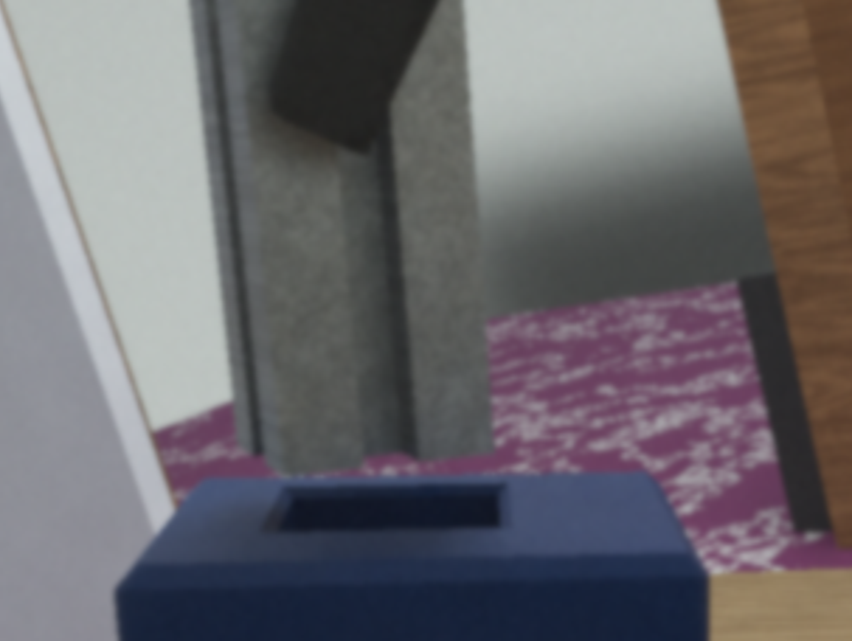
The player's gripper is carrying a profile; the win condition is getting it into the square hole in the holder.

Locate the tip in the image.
[362, 449]
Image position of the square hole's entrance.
[391, 506]
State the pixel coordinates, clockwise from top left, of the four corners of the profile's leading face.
[237, 445], [431, 425], [494, 453], [284, 477]
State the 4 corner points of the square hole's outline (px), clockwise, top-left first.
[291, 488], [498, 484], [501, 526], [270, 530]
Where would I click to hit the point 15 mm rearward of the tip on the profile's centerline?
[348, 292]
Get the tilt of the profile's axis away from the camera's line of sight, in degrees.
81
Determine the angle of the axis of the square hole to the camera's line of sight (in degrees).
79
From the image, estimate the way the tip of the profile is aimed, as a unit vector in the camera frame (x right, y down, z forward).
[0.03, 0.96, 0.29]
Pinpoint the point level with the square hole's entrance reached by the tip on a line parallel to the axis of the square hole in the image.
[365, 506]
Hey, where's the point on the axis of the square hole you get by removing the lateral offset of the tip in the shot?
[389, 449]
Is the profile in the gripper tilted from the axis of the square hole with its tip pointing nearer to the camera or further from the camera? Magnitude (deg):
0°
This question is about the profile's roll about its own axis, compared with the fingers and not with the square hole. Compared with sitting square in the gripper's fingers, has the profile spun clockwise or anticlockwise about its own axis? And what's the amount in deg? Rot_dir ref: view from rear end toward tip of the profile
19° anticlockwise
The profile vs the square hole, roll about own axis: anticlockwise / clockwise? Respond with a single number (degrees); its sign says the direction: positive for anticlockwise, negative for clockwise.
19
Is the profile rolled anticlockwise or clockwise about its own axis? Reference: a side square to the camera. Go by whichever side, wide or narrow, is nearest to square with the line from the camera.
Anticlockwise
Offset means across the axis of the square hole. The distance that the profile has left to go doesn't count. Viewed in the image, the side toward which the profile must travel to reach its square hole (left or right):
Right
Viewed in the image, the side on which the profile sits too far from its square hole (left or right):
Left
